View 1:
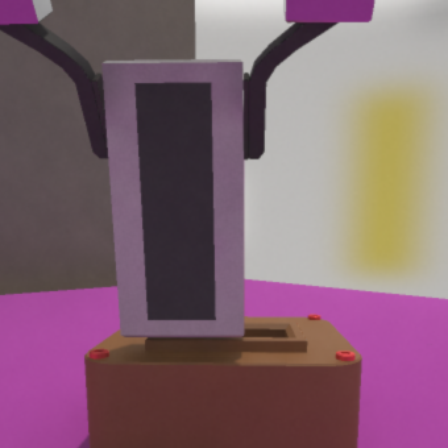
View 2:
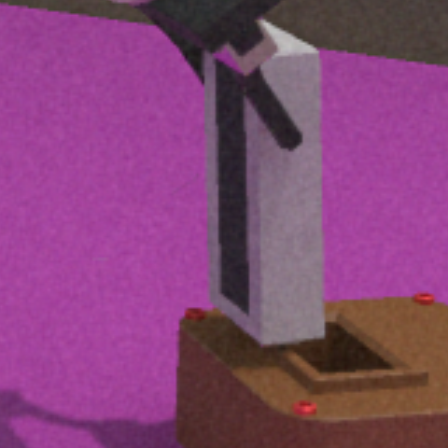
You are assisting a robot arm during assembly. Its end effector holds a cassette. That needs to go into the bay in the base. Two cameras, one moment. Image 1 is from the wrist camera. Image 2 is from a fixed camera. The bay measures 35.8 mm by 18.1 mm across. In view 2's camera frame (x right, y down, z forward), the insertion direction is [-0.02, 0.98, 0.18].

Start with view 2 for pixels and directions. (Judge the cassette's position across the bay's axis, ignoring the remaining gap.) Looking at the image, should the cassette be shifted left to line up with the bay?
No
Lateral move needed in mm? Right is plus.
14.4 mm
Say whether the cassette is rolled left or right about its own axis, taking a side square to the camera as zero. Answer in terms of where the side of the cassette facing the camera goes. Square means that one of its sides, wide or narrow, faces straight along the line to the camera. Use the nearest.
right
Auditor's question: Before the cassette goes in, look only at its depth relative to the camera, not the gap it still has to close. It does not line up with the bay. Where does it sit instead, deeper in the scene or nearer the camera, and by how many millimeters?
Deeper in the scene, 5.9 mm
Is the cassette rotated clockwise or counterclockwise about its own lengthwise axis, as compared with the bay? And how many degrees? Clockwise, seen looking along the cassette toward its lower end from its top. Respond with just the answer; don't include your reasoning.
0°
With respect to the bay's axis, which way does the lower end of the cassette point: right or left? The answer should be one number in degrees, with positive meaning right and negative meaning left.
3
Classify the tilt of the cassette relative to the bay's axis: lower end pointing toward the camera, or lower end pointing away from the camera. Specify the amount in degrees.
away, 1°
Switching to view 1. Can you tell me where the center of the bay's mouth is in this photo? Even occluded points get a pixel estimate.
(228, 329)
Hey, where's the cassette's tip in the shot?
(186, 331)
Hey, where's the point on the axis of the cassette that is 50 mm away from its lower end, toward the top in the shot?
(179, 139)
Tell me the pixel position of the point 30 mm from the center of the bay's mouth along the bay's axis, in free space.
(228, 228)
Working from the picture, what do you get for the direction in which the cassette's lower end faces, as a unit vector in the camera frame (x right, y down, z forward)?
[0.00, 0.97, 0.23]
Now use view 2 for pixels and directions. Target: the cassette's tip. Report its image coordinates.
(265, 322)
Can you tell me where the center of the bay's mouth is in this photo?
(329, 342)
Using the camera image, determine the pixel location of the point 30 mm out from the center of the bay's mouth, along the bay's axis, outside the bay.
(336, 212)
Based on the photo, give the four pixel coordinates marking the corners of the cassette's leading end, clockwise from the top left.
(214, 305), (266, 298), (319, 339), (264, 347)
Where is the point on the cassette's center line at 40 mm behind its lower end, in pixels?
(262, 150)
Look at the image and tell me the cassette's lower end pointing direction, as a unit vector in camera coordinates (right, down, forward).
[0.05, 0.98, 0.19]
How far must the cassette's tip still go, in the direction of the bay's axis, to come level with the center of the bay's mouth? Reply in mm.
1.8 mm
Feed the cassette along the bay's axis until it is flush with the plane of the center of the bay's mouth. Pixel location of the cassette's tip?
(265, 329)
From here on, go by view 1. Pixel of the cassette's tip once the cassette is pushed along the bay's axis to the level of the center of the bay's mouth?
(186, 337)
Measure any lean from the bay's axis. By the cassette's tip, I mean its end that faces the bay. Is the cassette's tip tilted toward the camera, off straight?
No.
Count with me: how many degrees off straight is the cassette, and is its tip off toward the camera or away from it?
4 degrees, away from the camera.
